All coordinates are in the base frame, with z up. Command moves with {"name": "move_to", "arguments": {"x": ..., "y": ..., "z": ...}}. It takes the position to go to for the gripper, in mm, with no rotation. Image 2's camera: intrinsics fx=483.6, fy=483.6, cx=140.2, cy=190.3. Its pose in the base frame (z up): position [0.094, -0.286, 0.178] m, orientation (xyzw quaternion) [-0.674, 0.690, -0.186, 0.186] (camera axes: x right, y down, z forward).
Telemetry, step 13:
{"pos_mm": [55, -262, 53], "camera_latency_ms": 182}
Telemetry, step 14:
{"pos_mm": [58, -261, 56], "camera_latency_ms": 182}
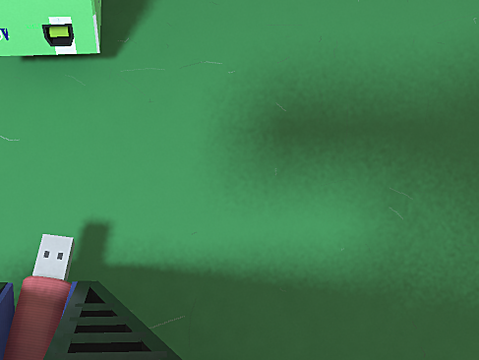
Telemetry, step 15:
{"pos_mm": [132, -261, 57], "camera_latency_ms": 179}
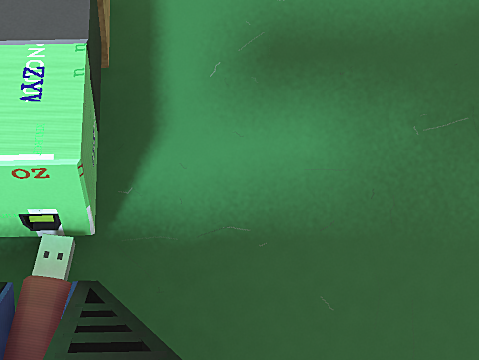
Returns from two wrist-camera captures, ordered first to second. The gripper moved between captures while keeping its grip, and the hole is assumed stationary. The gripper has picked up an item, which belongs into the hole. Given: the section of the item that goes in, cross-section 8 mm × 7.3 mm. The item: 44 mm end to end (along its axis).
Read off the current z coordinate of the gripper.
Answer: 57 mm
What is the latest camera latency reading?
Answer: 179 ms
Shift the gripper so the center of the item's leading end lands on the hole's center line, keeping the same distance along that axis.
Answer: {"name": "move_to", "arguments": {"x": 132, "y": -256, "z": 60}}
